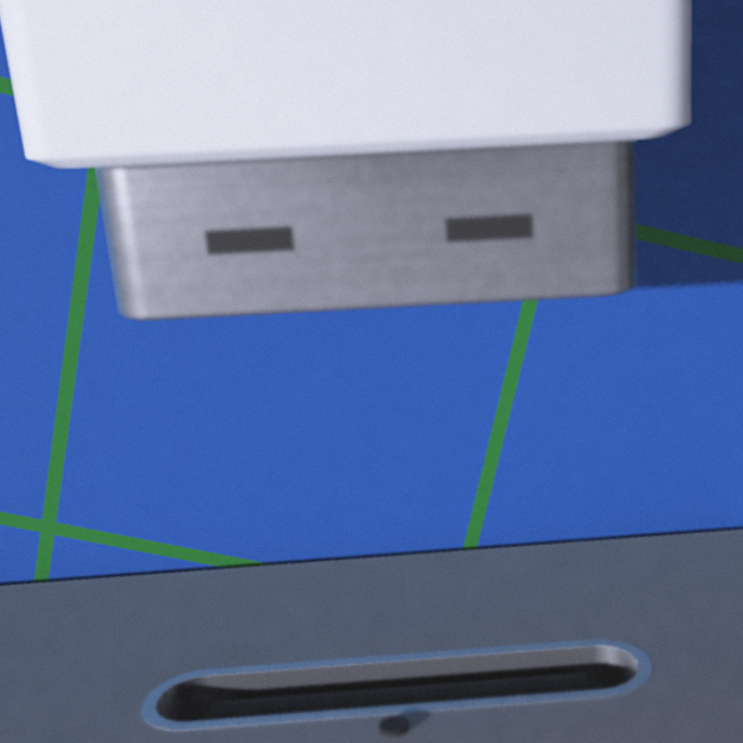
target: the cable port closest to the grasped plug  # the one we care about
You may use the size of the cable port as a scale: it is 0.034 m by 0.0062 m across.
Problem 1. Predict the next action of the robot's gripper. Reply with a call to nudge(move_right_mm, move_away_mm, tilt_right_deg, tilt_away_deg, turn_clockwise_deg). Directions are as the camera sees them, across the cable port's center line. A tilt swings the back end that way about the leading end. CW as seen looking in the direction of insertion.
nudge(-1.3, -0.8, -1, 3, -1)
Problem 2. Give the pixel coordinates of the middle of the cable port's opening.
(398, 682)
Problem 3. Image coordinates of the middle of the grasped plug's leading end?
(379, 298)
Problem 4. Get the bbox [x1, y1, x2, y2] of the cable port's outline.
[150, 643, 640, 725]
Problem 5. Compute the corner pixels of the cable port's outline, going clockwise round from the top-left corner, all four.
(170, 679), (628, 643), (640, 687), (150, 725)
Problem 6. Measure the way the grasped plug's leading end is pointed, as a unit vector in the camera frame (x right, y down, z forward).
[0.05, 0.94, 0.34]
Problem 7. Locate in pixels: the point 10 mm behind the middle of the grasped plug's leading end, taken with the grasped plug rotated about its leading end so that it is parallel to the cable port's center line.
(363, 140)
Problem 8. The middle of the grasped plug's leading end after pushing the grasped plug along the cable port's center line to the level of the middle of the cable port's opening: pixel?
(416, 675)
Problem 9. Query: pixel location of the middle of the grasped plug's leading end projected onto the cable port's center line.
(359, 302)
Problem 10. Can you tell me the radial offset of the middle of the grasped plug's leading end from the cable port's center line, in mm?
2
